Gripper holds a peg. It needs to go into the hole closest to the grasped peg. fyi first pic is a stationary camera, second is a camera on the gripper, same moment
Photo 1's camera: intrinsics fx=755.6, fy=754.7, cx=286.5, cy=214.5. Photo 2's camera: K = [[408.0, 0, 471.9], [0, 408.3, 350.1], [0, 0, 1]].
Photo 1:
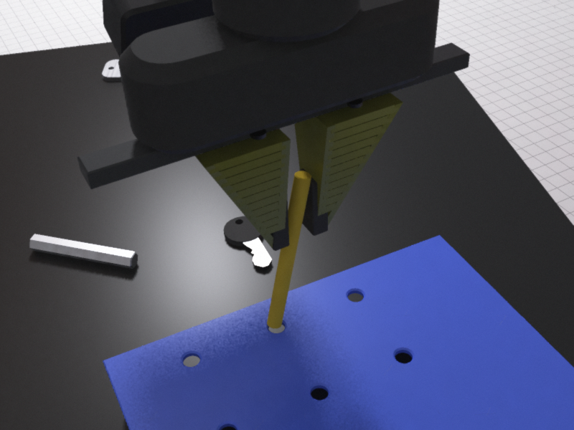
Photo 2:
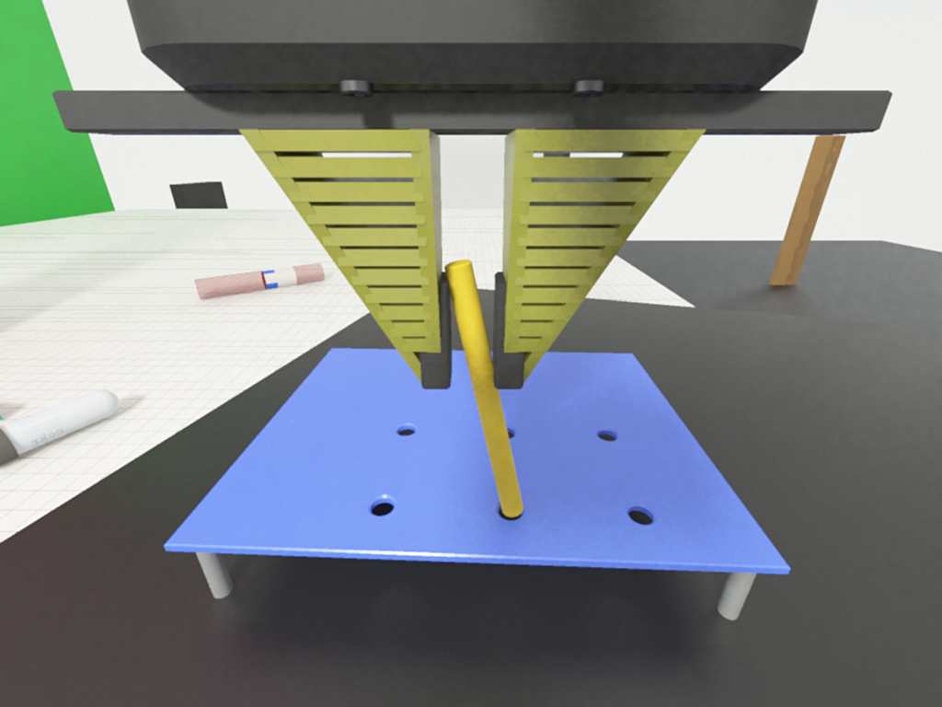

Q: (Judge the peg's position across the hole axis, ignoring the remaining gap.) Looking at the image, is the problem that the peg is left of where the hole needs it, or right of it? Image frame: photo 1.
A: It's left of it.
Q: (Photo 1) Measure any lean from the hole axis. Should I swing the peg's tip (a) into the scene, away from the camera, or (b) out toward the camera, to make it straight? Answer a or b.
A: a
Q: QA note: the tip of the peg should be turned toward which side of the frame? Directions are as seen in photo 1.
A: Right
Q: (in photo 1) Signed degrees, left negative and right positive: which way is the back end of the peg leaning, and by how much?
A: +11°
